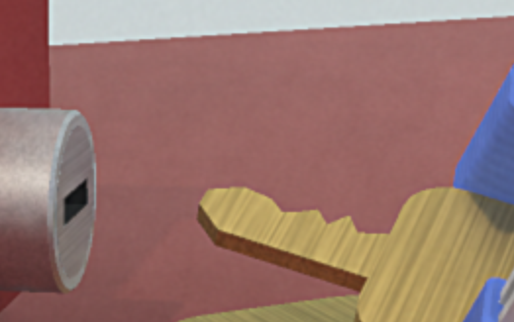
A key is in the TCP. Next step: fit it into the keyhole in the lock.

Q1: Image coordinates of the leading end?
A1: (202, 204)
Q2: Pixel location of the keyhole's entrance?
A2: (75, 201)
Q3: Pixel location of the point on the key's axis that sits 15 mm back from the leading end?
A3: (347, 250)
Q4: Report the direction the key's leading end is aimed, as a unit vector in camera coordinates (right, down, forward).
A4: [-0.95, -0.28, 0.14]
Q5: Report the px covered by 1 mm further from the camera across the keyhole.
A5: 2.6
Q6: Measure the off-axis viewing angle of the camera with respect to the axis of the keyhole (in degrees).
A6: 76
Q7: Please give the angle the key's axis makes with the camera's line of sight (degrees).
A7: 79
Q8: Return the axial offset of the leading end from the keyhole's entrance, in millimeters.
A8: 11.2
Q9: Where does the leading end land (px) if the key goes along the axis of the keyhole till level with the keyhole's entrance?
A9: (90, 200)
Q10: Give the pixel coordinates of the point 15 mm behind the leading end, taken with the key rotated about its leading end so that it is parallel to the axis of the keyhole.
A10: (354, 209)
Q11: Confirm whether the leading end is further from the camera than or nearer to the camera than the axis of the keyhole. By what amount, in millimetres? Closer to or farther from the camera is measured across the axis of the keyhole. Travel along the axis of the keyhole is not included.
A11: 5.8 mm further
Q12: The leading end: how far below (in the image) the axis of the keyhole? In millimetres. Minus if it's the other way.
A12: -0.1
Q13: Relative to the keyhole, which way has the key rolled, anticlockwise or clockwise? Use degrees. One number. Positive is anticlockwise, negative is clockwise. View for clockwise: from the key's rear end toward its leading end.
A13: 21
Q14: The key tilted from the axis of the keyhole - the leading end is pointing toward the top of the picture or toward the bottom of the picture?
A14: up
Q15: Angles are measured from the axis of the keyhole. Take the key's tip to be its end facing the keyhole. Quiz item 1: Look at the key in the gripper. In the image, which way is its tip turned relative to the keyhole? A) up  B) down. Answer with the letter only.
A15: A
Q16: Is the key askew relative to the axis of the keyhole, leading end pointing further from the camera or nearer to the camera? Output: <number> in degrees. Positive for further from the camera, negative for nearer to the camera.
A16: 1
